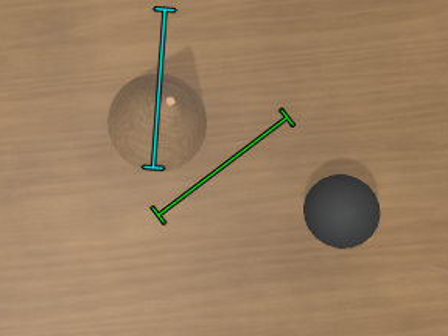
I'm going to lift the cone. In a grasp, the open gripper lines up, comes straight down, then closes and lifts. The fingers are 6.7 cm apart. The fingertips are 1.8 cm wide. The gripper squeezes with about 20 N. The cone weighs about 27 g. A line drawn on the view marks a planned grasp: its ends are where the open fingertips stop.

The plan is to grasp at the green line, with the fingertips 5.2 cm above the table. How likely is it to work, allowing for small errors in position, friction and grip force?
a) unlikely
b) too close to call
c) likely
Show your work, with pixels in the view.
Open fingertips: (158, 215) and (287, 117)
Way in: clear.
Between the pads: nothing. They close 1.6 cm to the side of it.
Answer: a
